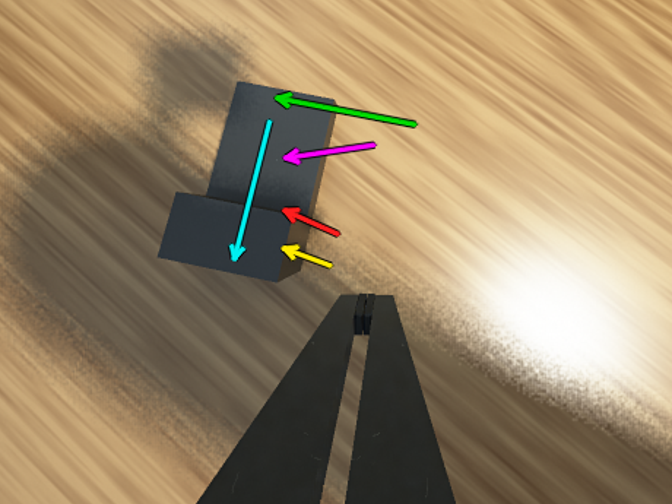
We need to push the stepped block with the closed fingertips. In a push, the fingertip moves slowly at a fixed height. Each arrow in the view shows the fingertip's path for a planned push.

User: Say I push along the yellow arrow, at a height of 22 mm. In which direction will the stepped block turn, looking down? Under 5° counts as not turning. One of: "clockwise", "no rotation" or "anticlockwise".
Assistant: clockwise

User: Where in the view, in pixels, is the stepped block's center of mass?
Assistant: (257, 196)

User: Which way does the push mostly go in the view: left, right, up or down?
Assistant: left

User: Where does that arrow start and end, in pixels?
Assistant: From (330, 265) to (284, 248)
